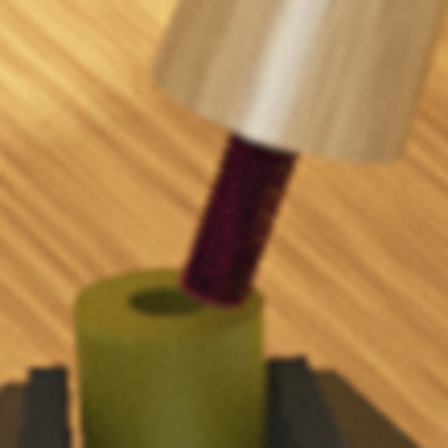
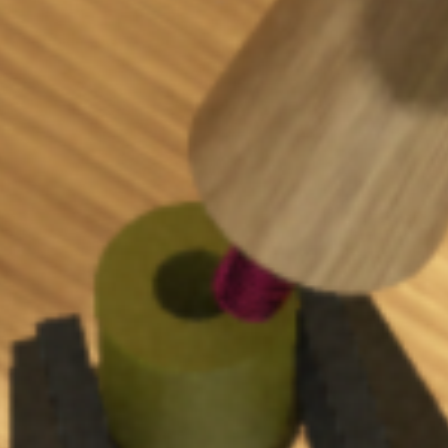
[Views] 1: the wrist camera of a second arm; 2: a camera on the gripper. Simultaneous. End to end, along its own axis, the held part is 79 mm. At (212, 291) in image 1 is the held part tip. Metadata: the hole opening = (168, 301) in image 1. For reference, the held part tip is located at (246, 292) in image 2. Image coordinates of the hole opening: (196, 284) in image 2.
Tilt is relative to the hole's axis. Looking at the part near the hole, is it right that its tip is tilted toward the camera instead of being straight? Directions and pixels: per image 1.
No
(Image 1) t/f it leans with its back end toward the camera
true
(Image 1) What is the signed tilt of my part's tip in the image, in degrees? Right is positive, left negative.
-18°
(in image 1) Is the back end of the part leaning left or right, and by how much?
Right, 18°
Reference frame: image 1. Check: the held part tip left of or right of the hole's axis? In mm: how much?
Right, 4.7 mm
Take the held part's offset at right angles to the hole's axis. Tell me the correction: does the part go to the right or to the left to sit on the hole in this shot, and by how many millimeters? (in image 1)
To the left, 4.7 millimeters
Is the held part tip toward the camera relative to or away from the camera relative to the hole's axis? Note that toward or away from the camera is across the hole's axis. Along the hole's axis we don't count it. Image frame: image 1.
Toward
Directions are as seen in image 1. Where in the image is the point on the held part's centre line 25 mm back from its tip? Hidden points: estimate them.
(290, 70)
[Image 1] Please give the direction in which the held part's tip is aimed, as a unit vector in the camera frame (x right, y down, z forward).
[-0.27, 0.87, 0.41]
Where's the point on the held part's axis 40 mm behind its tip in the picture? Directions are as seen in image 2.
(395, 55)
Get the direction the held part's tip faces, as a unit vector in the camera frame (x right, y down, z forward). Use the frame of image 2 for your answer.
[-0.35, 0.57, 0.75]
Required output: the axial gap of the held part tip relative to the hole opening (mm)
2.3 mm
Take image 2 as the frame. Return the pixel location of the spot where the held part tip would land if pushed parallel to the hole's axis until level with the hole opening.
(246, 304)
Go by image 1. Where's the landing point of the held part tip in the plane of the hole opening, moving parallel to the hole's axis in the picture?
(212, 311)
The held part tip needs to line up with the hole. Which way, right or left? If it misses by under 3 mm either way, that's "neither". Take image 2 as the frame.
Left
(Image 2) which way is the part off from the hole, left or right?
right
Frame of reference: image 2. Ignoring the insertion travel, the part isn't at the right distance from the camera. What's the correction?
Move it farther from the camera.
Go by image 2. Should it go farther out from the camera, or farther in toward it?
Farther out from the camera, 2.4 mm.
